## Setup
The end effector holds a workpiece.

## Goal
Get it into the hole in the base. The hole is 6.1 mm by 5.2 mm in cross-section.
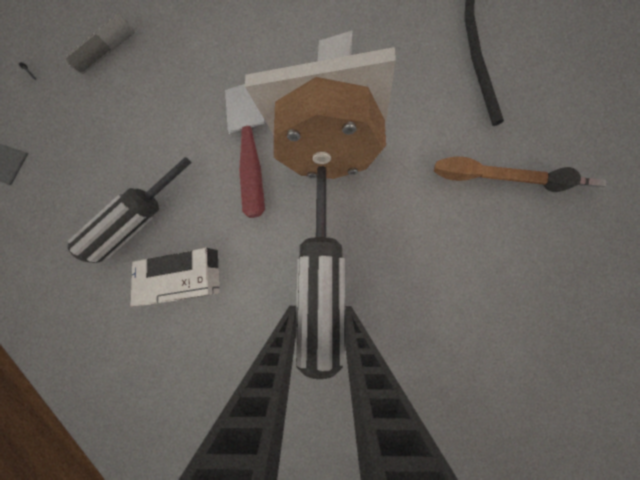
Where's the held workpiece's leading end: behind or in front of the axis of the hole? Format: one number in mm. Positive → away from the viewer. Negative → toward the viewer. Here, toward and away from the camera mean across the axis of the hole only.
2.6
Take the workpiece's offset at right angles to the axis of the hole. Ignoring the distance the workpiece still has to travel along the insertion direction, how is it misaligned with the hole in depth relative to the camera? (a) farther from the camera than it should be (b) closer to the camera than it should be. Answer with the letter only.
a
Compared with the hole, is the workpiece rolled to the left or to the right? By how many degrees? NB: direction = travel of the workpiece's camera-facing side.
Hard to tell from this view: probably between 15° left and 27° right. A closer look or another angle would help.
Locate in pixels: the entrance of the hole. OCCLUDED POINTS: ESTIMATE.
[321, 159]
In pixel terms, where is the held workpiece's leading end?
[321, 167]
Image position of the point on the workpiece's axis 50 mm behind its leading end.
[320, 254]
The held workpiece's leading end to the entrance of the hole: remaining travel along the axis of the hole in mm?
3.6 mm
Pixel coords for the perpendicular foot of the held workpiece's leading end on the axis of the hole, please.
[321, 165]
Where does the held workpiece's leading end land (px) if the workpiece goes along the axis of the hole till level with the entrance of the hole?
[321, 161]
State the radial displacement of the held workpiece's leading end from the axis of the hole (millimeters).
2.6 mm
